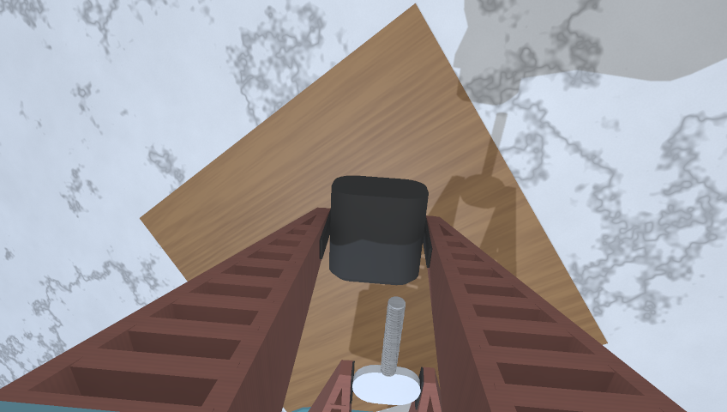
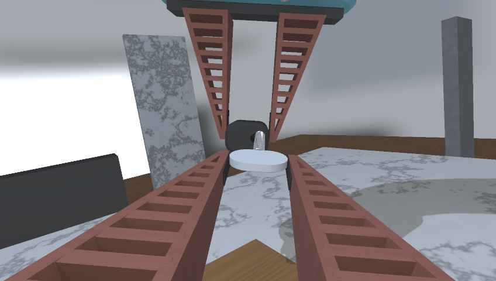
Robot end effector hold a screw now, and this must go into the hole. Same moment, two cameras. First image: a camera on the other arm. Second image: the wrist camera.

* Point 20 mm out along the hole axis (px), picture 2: (254, 142)
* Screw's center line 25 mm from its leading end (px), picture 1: (390, 354)
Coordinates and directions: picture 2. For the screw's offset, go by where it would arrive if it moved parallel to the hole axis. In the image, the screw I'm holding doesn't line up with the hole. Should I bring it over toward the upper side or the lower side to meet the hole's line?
lower
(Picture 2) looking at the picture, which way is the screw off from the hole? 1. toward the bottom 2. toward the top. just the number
2
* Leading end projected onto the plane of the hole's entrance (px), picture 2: (259, 133)
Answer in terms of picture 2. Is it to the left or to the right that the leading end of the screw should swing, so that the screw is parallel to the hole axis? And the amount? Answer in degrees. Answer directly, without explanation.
1 degree left
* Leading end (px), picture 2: (259, 135)
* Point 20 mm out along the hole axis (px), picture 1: (385, 323)
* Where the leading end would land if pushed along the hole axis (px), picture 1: (399, 277)
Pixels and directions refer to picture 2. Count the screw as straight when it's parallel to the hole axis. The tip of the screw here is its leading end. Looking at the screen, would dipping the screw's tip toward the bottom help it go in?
Yes
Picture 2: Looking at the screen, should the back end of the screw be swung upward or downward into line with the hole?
upward
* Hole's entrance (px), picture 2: (255, 138)
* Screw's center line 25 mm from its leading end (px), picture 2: (259, 148)
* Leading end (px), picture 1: (396, 302)
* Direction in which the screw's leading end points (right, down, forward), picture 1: [0.06, -0.88, -0.47]
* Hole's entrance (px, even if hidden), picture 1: (390, 272)
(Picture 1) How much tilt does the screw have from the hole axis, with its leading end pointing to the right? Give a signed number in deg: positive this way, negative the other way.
1
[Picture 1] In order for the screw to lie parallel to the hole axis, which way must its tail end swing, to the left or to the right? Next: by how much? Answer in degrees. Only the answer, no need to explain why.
1 degree right
